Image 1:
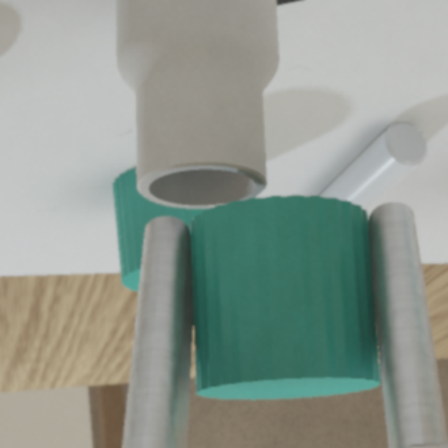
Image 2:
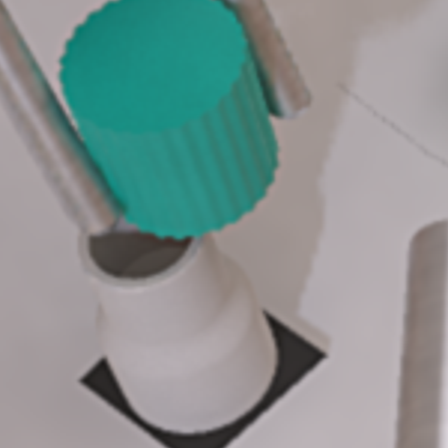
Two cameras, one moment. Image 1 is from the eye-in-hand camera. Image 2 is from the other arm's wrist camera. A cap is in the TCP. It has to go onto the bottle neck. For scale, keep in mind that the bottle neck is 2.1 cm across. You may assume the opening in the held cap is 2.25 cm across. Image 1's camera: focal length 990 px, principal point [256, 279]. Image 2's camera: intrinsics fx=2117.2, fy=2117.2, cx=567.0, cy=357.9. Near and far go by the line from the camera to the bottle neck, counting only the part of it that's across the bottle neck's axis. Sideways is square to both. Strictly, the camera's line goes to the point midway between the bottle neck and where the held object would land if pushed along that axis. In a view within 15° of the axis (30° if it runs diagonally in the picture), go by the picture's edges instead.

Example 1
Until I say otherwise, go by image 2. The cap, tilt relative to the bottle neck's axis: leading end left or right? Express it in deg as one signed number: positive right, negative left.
-1
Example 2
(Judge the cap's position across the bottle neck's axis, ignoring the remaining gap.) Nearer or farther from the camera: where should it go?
nearer
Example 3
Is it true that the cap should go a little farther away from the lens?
No
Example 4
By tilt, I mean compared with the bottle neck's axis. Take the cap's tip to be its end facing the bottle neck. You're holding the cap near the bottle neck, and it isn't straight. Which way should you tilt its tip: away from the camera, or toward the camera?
toward
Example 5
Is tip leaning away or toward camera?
away
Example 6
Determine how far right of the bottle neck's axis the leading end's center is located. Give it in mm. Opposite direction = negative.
+11.6
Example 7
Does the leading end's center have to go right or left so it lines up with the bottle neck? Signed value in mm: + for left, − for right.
+11.6
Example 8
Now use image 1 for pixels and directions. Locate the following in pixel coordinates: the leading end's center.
[279, 221]
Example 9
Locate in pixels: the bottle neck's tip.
[202, 188]
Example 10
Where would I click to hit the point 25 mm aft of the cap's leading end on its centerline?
[287, 380]
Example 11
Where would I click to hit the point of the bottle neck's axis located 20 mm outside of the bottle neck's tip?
[206, 309]
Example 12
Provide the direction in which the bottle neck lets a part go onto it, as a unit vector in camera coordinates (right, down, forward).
[-0.04, -0.97, 0.25]
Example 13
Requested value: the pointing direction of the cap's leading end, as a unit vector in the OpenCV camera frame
[-0.05, -0.98, 0.22]
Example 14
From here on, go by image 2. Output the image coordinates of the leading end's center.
[191, 165]
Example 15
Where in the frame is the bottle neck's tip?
[141, 235]
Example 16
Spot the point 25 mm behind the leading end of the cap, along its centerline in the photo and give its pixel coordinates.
[154, 64]
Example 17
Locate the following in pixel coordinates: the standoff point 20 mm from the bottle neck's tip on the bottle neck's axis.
[106, 157]
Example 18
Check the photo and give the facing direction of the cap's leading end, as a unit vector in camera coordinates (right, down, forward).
[0.07, 0.52, 0.85]
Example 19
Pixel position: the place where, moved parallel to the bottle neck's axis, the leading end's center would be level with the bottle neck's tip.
[202, 191]
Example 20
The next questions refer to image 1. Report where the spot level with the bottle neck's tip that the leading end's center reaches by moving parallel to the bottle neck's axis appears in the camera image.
[277, 180]
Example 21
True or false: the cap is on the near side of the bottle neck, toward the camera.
True
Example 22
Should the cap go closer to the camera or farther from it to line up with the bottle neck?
Farther
